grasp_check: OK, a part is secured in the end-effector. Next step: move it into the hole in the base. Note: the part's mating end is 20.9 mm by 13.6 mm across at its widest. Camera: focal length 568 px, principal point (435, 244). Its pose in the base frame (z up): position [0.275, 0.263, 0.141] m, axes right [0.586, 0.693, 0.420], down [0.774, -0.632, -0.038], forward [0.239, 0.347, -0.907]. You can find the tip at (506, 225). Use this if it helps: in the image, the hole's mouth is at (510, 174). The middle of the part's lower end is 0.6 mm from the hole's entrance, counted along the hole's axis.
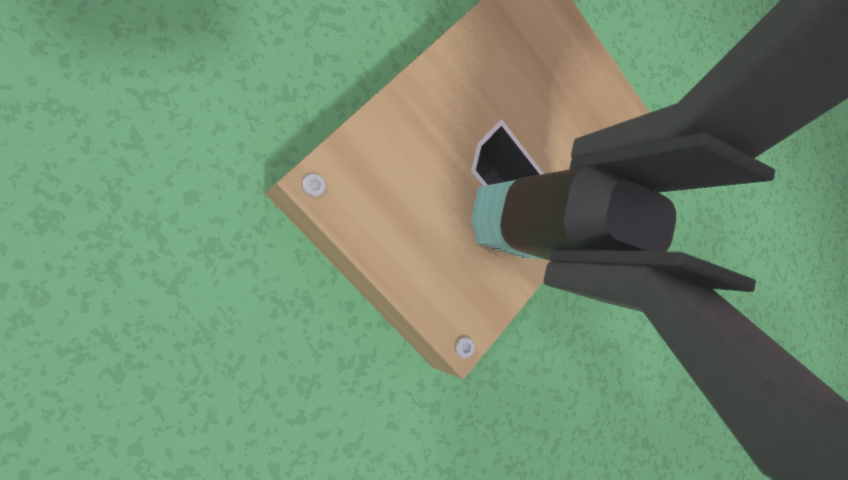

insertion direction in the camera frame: [-0.42, 0.04, 0.91]
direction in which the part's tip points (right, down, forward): [-0.44, 0.00, 0.90]
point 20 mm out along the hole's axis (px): (558, 161)
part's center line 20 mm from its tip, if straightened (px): (554, 219)
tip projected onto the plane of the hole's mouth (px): (505, 225)

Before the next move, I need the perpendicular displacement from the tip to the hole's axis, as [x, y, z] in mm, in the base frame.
[-9.0, 9.6, 0.0]

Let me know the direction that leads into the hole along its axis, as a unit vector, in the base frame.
[0.00, 0.00, -1.00]

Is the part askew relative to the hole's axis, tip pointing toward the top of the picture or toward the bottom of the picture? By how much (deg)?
up, 2°

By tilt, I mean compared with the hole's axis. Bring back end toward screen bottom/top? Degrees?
Toward screen top, 2°

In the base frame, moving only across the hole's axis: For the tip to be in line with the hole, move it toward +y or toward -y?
+y

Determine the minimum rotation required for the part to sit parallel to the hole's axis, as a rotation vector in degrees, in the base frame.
[0, -2, 0]

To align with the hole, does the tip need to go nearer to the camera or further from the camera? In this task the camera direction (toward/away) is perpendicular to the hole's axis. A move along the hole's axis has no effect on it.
further

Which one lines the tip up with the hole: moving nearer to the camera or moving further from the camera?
further

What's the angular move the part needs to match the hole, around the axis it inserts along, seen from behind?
31 degrees clockwise

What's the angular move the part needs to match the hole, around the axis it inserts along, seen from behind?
31 degrees clockwise

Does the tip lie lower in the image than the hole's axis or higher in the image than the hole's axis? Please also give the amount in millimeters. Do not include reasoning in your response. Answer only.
lower, 12.4 mm

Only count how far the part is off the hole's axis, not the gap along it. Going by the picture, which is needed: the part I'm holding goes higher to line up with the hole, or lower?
higher
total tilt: 3°
